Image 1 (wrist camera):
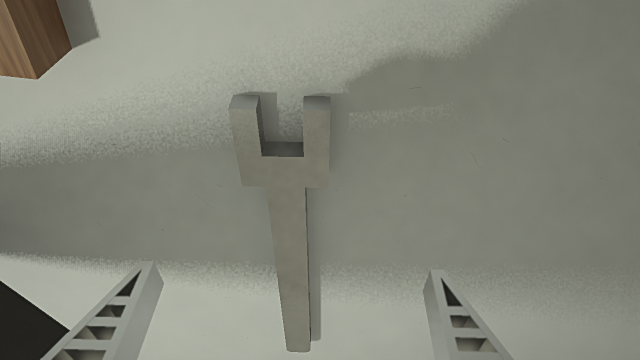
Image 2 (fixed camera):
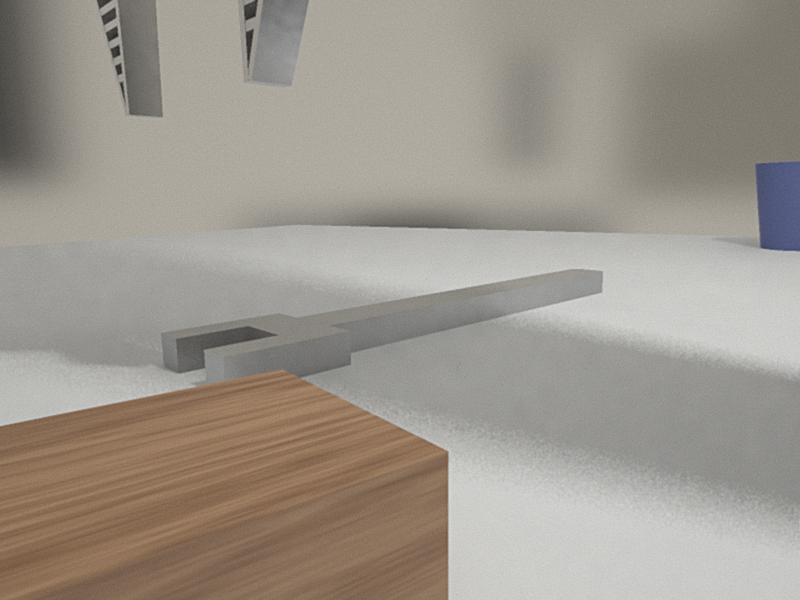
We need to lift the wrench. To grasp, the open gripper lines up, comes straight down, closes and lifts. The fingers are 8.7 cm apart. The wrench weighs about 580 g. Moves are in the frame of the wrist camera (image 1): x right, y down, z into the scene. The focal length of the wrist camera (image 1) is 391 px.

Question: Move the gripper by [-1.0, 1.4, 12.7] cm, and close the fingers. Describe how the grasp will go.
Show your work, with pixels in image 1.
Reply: Open fingertips: [223, 247] and [357, 251]
Their height above the table: 0.6 cm
Way in: clear.
The fingers overlap it by 0.6 cm from their tips.
Width at the pads: 2.0 cm
Once gripped, the pads press on it head-on.
Weight: about 580 g
Center of mass: [291, 252], 0.3 cm horizontally from the middle of where it's gripped
The pads can hold that.
Answer: It's held firmly, and lifts cleanly.

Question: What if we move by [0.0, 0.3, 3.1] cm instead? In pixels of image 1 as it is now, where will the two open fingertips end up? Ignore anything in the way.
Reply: [191, 260] and [405, 266]

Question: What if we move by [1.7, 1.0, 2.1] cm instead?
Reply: [227, 286] and [457, 292]
